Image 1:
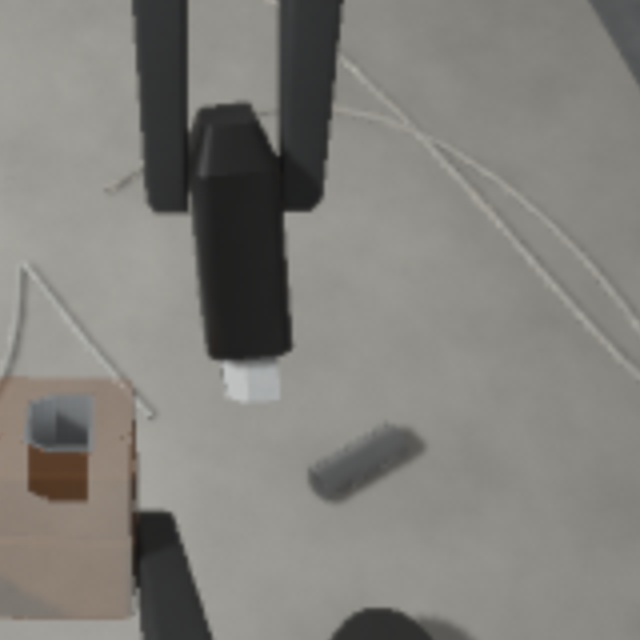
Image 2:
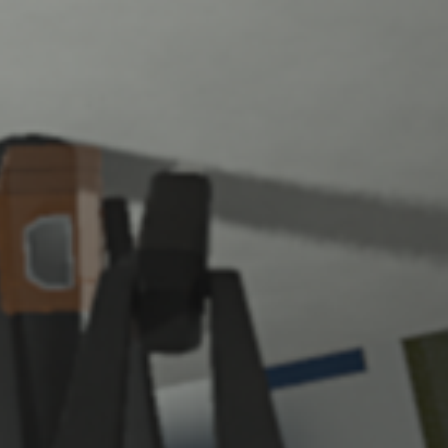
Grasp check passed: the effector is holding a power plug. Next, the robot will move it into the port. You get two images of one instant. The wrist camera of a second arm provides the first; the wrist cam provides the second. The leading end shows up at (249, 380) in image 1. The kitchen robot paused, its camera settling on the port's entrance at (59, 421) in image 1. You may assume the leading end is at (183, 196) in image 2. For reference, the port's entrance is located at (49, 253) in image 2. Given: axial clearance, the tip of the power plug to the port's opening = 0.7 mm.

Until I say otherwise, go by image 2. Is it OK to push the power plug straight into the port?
Not yet. Tilt the power plug's tail end 7° right, pivoting on its leading end. Move the power plug 28 mm left and 15 mm away from the camera. Then guide it straight in.
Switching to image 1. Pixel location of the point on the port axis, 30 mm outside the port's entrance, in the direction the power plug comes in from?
(60, 226)
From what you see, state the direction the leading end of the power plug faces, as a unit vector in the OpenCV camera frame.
[0.12, 0.95, 0.30]
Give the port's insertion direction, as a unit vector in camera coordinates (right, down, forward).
[-0.01, 0.95, 0.30]
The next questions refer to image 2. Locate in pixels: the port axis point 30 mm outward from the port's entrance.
(35, 342)
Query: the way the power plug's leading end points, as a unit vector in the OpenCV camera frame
[0.08, -0.28, 0.96]
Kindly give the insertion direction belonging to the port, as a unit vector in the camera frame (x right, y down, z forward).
[-0.05, -0.28, 0.96]
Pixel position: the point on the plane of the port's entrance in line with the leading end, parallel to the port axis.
(182, 194)
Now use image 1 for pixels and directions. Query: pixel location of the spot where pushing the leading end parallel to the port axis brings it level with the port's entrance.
(248, 384)
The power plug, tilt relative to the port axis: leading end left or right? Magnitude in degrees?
7° right
